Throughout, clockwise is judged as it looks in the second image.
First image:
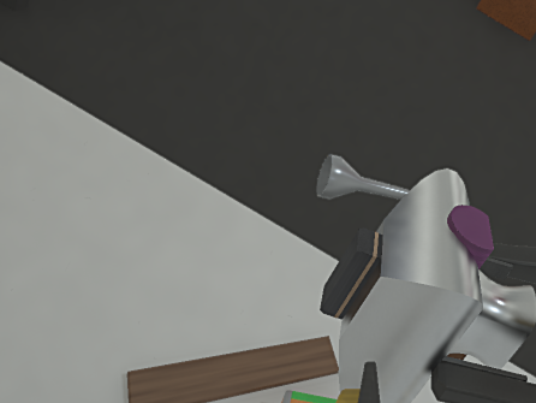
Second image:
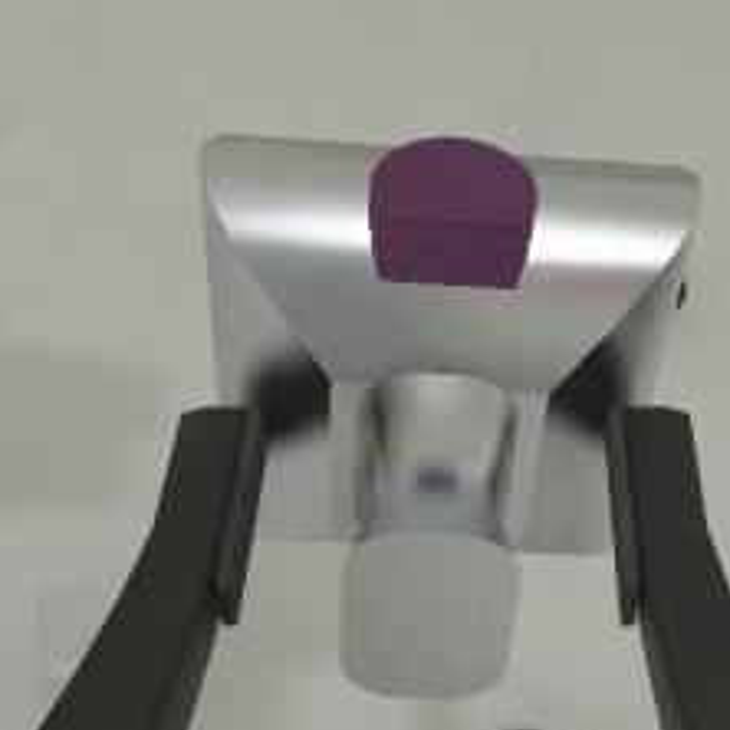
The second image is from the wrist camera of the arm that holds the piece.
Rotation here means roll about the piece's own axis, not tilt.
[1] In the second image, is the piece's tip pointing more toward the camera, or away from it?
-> away
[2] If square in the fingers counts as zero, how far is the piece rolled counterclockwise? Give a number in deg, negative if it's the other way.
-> -5
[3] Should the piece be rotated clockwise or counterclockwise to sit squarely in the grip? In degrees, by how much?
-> counterclockwise, 5°
